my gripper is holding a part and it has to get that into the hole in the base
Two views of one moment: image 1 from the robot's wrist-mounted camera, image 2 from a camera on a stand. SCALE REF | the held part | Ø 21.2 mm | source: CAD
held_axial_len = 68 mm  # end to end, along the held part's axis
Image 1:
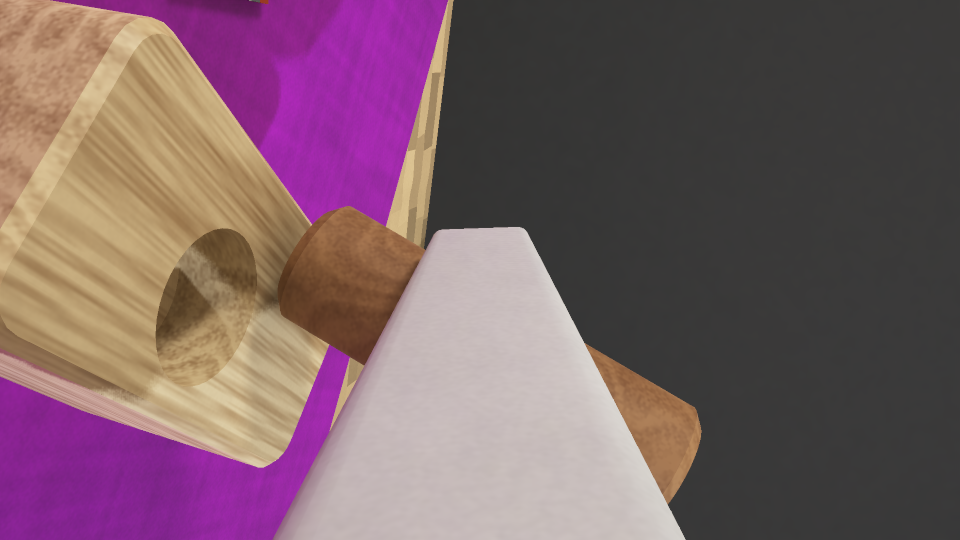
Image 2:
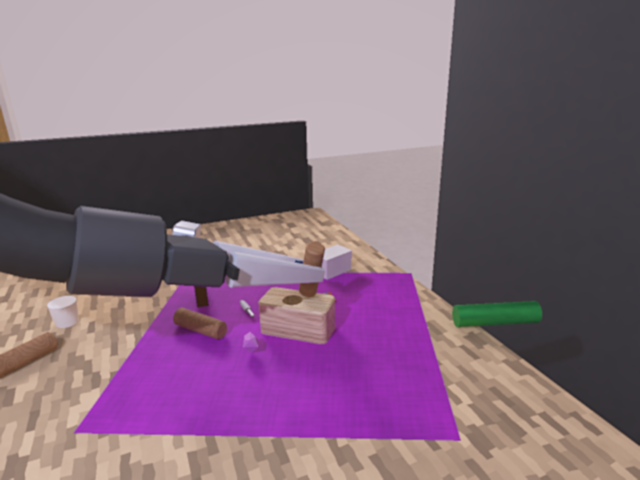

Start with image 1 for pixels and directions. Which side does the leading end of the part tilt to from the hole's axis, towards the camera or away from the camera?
Towards
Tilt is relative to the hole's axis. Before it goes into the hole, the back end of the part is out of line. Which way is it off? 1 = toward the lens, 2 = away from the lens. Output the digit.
2
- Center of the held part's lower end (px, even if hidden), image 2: (307, 291)
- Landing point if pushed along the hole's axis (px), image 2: (307, 295)
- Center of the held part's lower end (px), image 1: (308, 255)
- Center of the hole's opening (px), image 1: (210, 307)
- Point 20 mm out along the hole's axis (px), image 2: (291, 284)
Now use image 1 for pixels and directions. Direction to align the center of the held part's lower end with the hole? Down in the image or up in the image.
Down
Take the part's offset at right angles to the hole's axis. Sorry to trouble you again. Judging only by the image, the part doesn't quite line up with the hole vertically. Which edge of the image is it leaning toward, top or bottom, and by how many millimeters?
Top, 11.4 mm
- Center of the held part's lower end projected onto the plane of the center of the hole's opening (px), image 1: (285, 250)
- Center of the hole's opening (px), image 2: (292, 300)
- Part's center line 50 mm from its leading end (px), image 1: (571, 412)
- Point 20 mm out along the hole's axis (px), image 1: (334, 341)
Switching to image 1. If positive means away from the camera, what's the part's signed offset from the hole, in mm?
+16.8 mm
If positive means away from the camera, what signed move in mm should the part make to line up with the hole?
-16.8 mm
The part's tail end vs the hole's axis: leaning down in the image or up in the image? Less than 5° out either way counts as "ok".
Down
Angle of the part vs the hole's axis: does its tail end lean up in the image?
No
